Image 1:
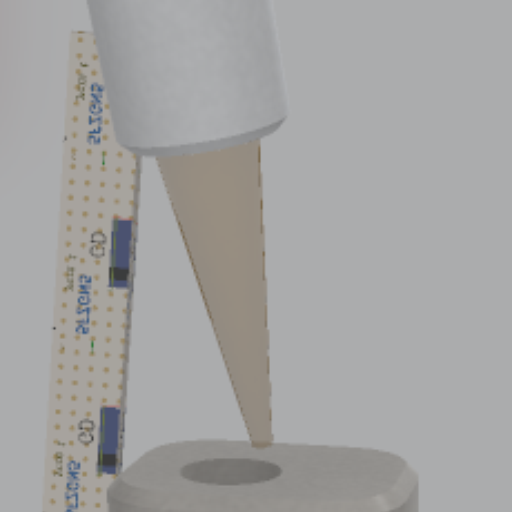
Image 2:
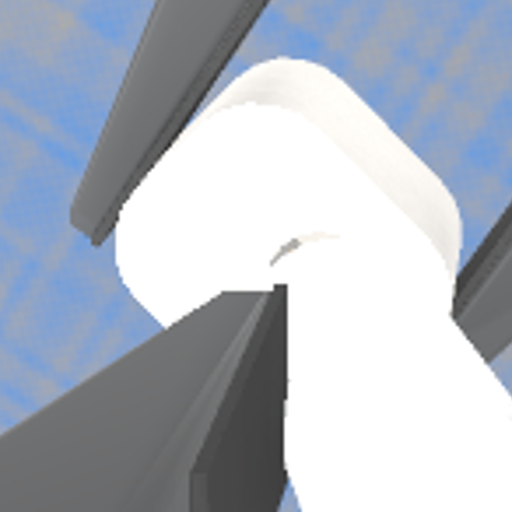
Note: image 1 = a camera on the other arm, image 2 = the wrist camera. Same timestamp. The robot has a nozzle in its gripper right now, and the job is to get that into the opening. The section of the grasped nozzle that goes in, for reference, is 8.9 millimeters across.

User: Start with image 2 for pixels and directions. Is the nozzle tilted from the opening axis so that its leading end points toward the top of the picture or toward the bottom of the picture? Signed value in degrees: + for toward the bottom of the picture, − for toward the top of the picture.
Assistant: 1
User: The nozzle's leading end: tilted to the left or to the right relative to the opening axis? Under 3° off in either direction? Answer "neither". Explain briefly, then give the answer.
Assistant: Leading end at (297, 259)
50 mm back along its center line: (382, 411)
If it were straight, that would be at (226, 423)
The difference has a component of 154.7 px to the right
At about 15.49 px/mm, that's 154.7 / 15.49 = 10.0 mm
Its back end leans asin(10.0 / 50) = 12° that way, so its leading end points to the left
So: Left
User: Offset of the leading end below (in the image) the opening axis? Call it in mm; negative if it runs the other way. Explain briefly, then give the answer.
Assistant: Leading end at (297, 259), opening at (320, 286)
Gap along the axis ≈ 2.9 mm
Pushed straight in, it lands at (300, 252)
Its miss has a component of 33.8 px toward the top of the picture
Scale that way ≈ 11.71 px/mm
Offset = 33.8 / 11.71 = 2.9 mm
So: -2.9
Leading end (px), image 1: (262, 444)
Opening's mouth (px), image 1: (230, 471)
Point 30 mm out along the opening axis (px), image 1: (225, 125)
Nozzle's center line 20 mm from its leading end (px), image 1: (221, 222)
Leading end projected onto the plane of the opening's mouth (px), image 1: (262, 475)
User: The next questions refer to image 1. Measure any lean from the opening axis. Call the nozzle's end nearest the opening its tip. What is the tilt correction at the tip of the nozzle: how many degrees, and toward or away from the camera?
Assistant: 7° toward the camera
